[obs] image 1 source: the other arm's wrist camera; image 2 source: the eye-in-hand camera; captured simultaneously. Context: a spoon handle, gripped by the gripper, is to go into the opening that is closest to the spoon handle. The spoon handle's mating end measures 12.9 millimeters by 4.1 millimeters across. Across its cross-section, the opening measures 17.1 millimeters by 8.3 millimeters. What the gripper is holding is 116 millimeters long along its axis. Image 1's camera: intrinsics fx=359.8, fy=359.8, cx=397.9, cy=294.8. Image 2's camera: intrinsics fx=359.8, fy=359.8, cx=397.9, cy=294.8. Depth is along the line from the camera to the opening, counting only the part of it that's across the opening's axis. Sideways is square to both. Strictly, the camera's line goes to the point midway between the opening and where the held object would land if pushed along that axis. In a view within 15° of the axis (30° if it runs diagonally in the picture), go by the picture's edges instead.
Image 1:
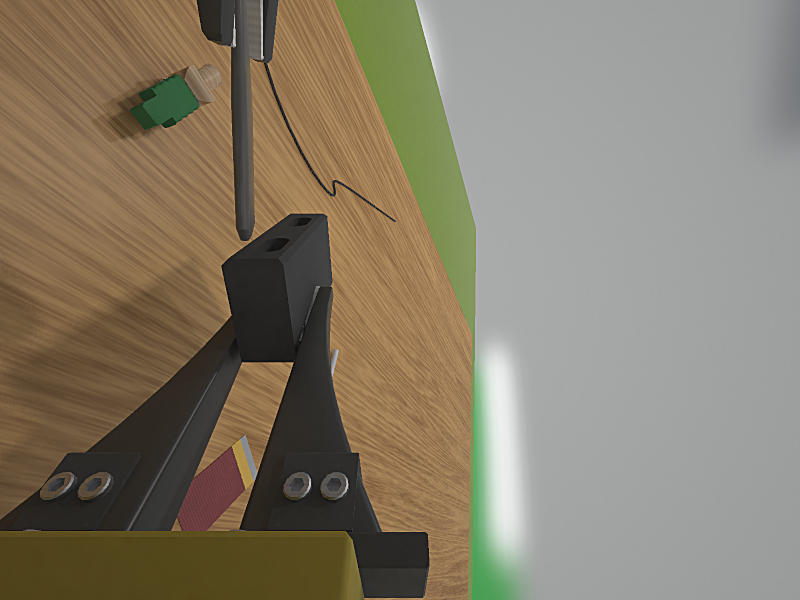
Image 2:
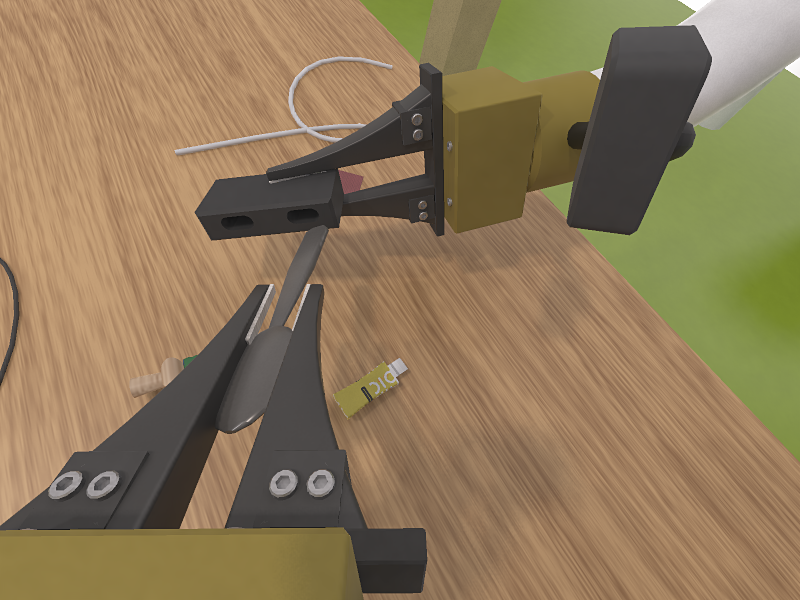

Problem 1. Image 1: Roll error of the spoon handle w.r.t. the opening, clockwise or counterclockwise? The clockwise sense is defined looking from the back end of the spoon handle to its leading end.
counterclockwise
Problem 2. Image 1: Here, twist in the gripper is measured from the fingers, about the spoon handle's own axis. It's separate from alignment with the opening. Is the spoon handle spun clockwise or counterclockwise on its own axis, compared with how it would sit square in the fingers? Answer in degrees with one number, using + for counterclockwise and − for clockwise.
18
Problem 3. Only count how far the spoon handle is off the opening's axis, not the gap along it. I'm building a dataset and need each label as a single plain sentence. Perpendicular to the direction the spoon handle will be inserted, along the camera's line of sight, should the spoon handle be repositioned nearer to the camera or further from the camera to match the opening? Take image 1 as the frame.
It should be repositioned further from the camera.
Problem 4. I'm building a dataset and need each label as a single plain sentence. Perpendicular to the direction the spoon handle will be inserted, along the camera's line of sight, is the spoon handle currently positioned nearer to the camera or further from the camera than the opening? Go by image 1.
It is positioned nearer to the camera.
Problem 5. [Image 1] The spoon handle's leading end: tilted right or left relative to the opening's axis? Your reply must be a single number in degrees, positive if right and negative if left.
-8
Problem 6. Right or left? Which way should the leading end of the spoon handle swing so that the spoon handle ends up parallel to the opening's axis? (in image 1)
right
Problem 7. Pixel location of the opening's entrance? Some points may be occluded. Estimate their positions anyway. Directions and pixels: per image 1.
(273, 244)
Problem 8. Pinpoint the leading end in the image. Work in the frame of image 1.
(246, 237)
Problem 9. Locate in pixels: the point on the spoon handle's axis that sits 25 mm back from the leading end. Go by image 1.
(243, 153)
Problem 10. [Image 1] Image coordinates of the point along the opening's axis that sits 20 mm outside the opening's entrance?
(264, 183)
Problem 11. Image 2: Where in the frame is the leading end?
(318, 228)
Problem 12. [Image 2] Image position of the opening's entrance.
(302, 216)
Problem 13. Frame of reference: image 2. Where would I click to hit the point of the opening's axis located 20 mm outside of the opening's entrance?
(296, 239)
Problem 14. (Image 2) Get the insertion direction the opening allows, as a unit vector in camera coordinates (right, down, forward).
[-0.02, -0.72, 0.69]
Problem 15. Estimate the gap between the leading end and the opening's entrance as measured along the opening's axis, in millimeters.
4.3
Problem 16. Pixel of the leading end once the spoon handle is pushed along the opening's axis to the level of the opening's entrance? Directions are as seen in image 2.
(319, 223)
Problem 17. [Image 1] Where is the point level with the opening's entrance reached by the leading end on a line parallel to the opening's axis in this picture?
(248, 251)
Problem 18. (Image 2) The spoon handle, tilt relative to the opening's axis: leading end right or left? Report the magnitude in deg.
6 degrees right
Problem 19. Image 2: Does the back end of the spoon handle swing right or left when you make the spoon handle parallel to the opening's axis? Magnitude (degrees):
6 degrees right
